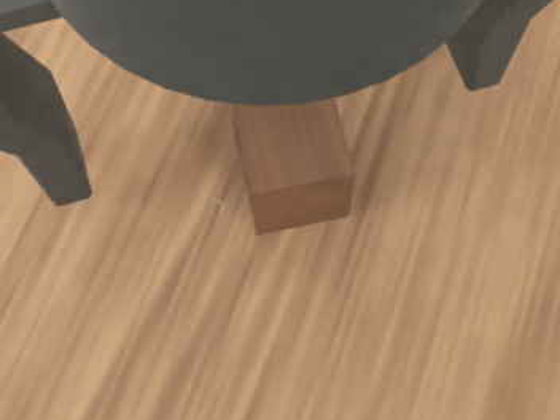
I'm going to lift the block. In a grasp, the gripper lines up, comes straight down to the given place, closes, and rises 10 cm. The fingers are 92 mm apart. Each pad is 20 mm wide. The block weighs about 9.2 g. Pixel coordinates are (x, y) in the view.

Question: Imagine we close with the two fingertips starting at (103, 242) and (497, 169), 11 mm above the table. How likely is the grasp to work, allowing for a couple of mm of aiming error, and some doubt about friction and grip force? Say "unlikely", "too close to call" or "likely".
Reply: likely
